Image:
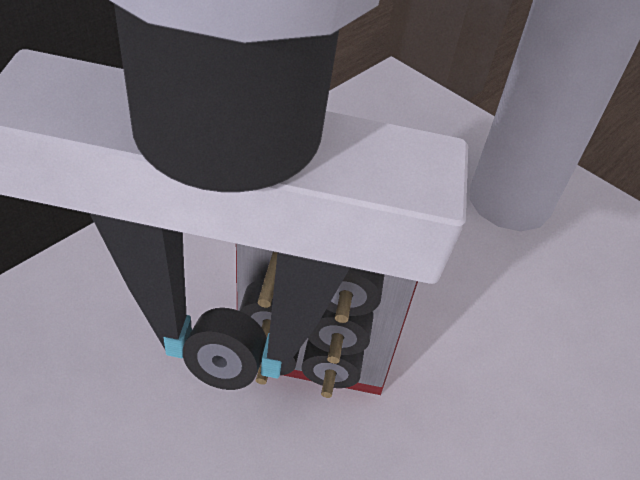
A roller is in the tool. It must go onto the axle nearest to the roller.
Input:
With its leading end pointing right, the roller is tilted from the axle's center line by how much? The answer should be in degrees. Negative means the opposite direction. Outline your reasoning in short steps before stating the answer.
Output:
Leading end at [231, 336]
10 mm back along its center line: [225, 349]
If it were straight, that would be at [226, 352]
The difference has a component of 2.0 px left
At about 2.02 px/mm, that's 2.0 / 2.02 = 1.0 mm
Its tail end leans asin(1.0 / 10) = 6° that way, so its leading end points right
Answer: 6
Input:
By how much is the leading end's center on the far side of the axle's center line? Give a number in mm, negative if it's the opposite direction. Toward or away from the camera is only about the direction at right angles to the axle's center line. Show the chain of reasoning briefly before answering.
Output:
Leading end at [231, 336], axle at [264, 303]
Gap along the axis ≈ 22.7 mm
Pushed straight on, it lands at [243, 300]
Its miss has a component of 3.4 px away from the camera
Scale that way ≈ 1.08 px/mm
Offset = 3.4 / 1.08 = 3.1 mm
Answer: 3.1
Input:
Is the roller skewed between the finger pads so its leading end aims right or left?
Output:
right
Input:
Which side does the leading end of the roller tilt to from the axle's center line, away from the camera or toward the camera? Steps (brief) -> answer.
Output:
Leading end at [231, 336]
10 mm back along its center line: [225, 349]
If it were straight, that would be at [226, 352]
The difference has a component of 2.3 px toward the camera
At about 1.03 px/mm, that's 2.3 / 1.03 = 2.2 mm
Its tail end leans asin(2.2 / 10) = 13° that way, so its leading end points away from the camera
Answer: away
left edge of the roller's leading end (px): [196, 322]
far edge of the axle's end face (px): [262, 307]
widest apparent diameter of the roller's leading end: 75 px
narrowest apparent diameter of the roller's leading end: 52 px
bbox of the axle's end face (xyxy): [257, 299, 270, 307]
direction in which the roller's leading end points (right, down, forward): [0.21, -0.54, 0.81]
